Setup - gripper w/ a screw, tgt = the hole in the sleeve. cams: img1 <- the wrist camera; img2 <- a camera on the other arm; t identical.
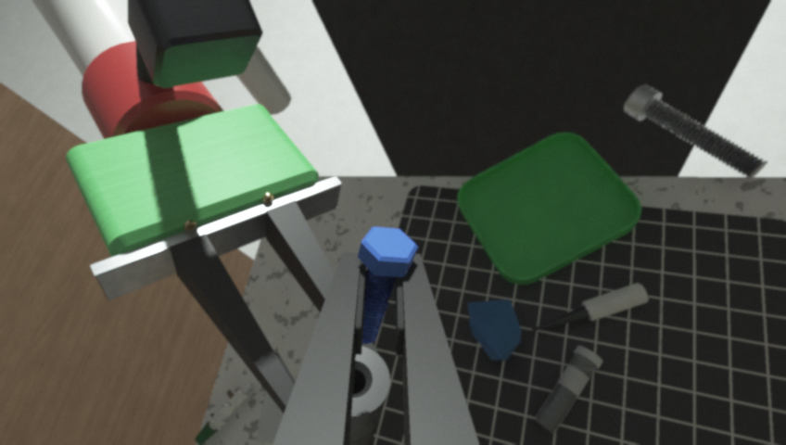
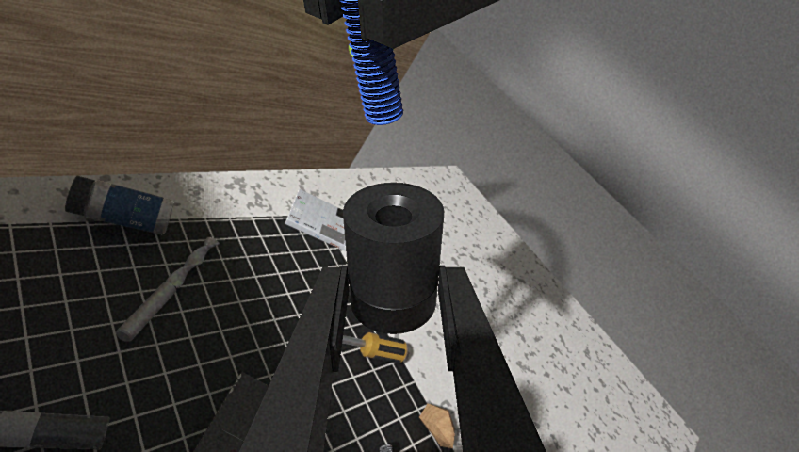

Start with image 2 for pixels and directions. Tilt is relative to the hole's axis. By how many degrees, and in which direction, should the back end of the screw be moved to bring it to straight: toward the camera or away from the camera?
3°, away from the camera
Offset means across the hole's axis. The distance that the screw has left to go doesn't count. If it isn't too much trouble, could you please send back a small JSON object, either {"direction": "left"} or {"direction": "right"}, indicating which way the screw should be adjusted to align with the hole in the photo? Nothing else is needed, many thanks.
{"direction": "right"}
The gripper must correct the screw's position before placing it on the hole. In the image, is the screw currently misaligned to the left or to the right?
To the left
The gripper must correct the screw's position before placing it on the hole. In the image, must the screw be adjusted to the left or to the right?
To the right
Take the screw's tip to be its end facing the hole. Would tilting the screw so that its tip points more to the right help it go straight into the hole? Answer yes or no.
no
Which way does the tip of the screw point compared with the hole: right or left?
Right
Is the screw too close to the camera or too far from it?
Too close
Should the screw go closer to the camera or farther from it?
Farther
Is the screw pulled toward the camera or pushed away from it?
pulled
